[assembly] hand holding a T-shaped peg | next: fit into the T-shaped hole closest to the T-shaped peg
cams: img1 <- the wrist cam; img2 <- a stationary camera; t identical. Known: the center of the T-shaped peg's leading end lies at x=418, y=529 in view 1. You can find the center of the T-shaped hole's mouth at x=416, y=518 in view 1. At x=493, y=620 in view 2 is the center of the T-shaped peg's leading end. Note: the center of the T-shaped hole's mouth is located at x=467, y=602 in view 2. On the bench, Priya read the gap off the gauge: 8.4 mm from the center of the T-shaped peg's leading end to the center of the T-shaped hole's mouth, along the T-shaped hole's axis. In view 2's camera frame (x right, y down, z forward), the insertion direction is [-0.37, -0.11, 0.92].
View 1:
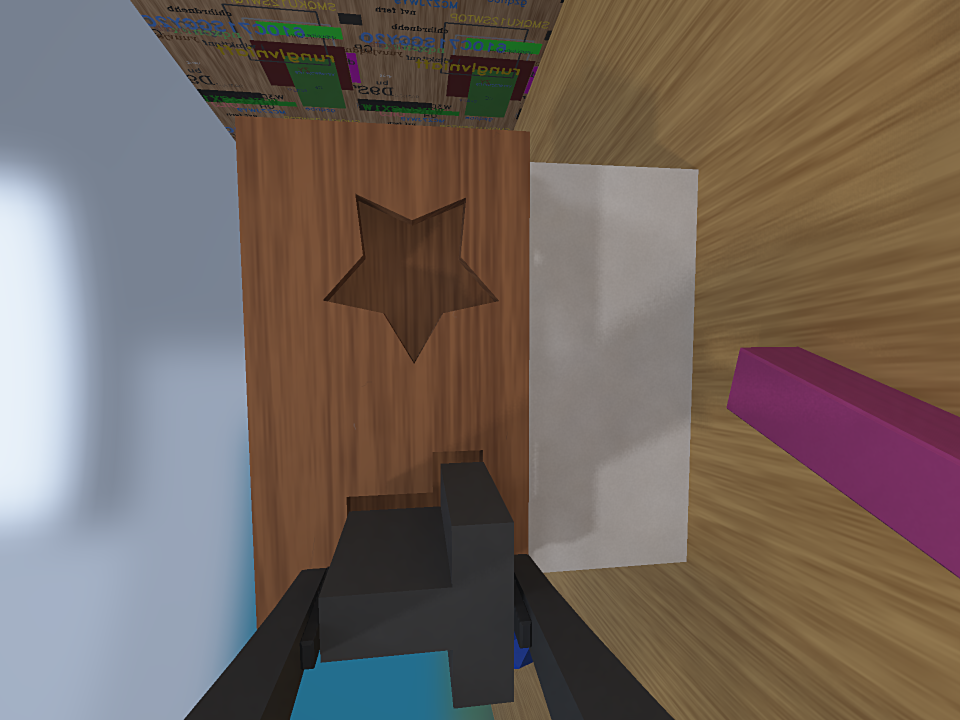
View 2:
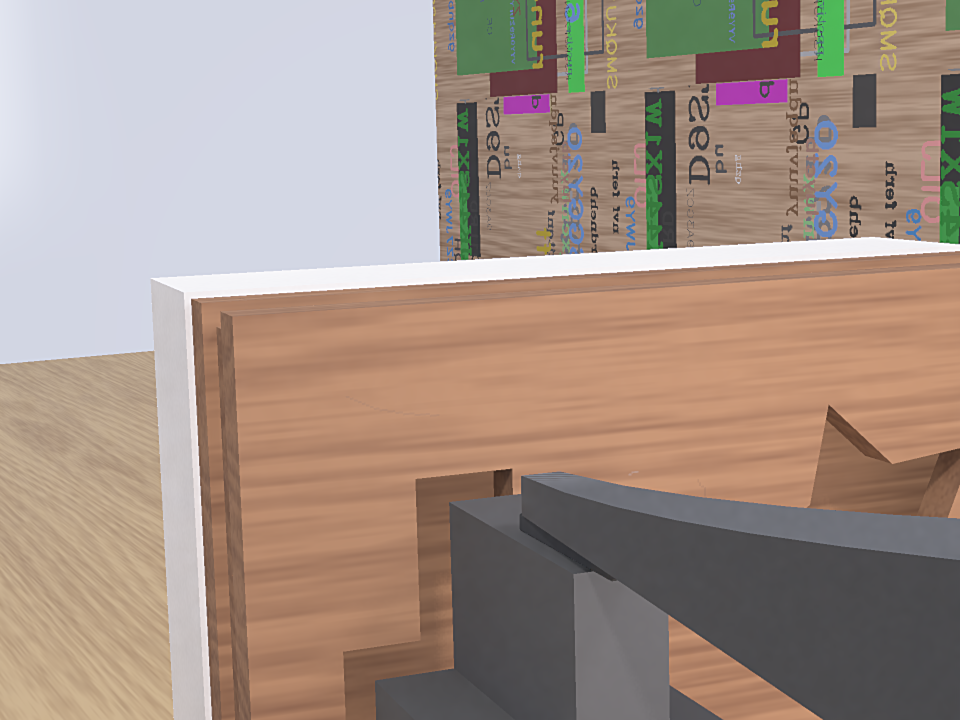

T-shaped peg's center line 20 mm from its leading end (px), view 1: x=418, y=567
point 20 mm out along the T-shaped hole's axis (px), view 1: x=416, y=552
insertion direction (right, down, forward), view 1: [-0.14, -0.08, 0.99]
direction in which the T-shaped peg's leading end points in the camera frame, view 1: [-0.14, -0.08, 0.99]
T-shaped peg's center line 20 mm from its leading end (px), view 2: x=552, y=663
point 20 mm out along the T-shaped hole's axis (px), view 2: x=523, y=642
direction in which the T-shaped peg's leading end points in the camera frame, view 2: [-0.37, -0.11, 0.92]
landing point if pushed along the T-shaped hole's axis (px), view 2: x=471, y=604
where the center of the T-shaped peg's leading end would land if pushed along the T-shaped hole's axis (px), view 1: x=417, y=517
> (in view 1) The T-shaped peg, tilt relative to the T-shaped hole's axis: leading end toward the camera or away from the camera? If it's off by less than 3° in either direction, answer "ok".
ok
